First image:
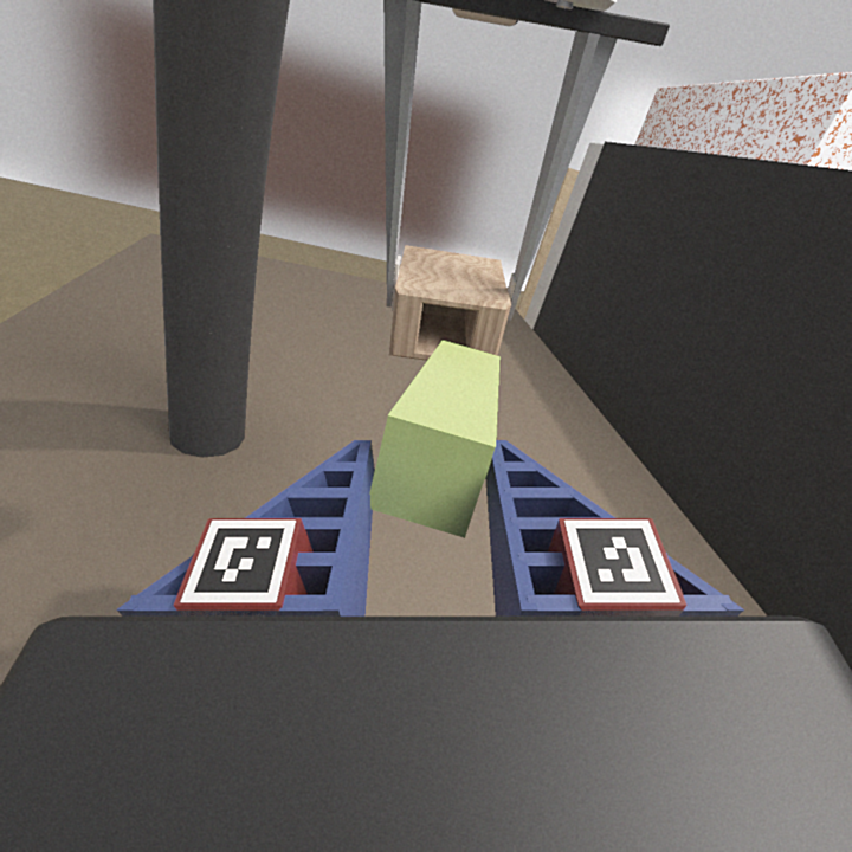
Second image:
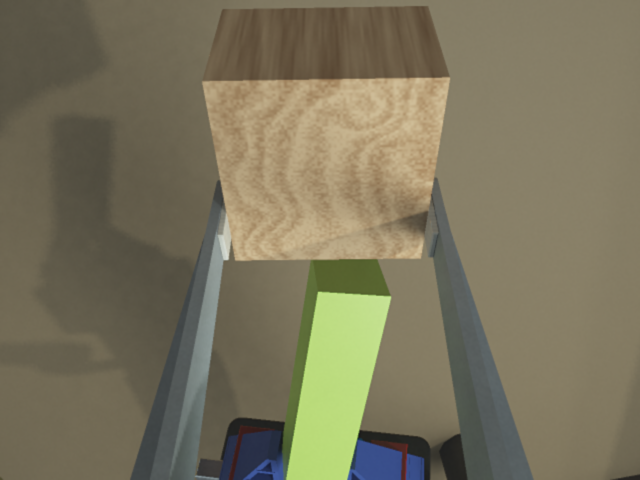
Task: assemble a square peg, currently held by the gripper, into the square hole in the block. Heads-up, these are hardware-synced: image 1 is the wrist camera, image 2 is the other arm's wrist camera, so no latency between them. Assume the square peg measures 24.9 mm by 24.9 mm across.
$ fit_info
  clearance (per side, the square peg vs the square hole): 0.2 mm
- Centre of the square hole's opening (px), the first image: (445, 332)
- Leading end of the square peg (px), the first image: (462, 376)
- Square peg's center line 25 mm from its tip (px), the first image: (457, 392)
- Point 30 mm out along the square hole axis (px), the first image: (445, 366)
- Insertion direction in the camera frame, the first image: [0.04, -0.62, 0.78]
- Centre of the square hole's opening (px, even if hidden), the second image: (324, 221)
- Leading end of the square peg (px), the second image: (349, 274)
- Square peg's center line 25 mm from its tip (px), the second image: (338, 331)
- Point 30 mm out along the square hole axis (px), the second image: (325, 283)
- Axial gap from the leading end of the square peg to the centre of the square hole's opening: 29.8 mm
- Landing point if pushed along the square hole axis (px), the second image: (351, 212)
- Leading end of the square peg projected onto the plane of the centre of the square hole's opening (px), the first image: (461, 341)
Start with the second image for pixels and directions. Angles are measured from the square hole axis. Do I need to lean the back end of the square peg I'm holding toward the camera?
No.
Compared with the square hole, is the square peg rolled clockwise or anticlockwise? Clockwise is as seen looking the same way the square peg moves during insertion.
Clockwise
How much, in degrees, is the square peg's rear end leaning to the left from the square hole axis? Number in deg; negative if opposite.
9
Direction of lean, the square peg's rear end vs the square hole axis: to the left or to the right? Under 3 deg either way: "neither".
Left
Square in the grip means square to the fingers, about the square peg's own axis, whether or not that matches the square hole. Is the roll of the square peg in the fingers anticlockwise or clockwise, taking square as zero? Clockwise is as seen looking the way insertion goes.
Clockwise
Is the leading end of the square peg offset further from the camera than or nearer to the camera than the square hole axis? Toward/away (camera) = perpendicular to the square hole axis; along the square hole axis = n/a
Further
